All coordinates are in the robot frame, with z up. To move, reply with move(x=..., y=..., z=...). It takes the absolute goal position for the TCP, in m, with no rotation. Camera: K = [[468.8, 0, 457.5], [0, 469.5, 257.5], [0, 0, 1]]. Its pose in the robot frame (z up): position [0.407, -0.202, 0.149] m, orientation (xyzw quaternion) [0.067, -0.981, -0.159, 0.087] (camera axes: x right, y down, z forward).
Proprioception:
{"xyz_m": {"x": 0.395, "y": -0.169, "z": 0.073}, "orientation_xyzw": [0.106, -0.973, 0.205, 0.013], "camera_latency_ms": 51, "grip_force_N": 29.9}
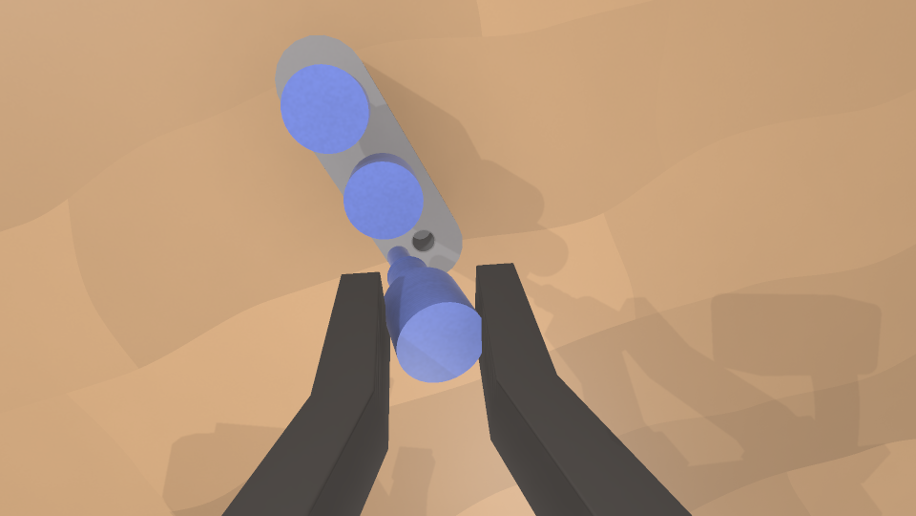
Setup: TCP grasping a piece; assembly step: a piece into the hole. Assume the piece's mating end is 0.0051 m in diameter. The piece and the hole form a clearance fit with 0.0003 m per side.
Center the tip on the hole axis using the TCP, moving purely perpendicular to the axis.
move(x=0.388, y=-0.170, z=0.073)
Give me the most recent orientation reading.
[0.106, -0.973, 0.205, 0.013]
